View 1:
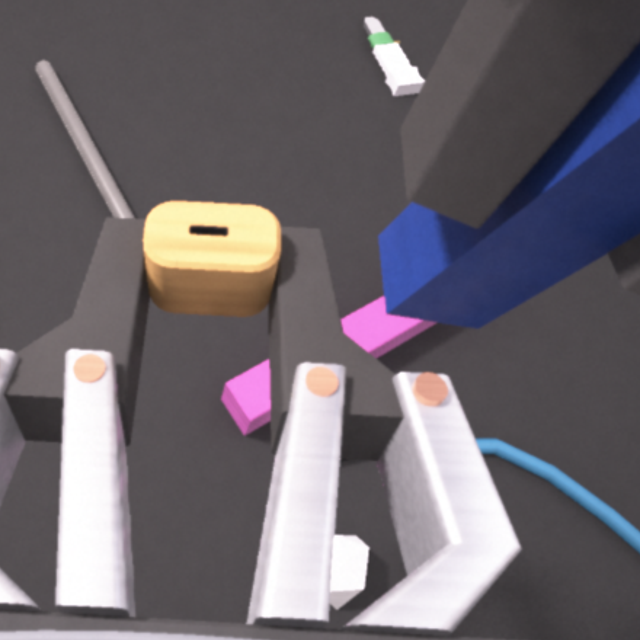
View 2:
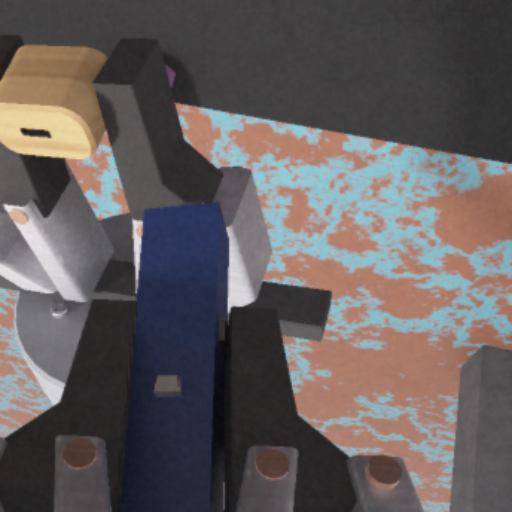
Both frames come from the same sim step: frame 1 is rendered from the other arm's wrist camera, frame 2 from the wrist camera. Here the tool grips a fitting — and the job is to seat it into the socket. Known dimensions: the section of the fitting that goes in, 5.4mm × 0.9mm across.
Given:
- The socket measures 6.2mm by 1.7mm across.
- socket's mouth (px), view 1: (208, 230)
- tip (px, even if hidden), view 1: (408, 296)
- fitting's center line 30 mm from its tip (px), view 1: (565, 175)
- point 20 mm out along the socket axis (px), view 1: (212, 142)
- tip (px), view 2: (189, 203)
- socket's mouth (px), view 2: (35, 133)
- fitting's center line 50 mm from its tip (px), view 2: (175, 459)
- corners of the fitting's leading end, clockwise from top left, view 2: (175, 203), (202, 201), (203, 204), (176, 206)
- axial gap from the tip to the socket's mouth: 3 mm
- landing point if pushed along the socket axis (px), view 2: (193, 190)
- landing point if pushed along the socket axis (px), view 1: (402, 306)
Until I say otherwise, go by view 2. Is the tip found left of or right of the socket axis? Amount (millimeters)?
right, 32 mm
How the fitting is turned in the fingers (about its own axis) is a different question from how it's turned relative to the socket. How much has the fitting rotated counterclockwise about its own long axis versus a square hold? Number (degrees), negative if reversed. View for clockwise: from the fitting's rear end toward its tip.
14
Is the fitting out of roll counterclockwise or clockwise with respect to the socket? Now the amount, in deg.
counterclockwise, 1 deg
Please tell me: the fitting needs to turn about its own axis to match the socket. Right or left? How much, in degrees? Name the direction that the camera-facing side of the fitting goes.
right, 1 deg
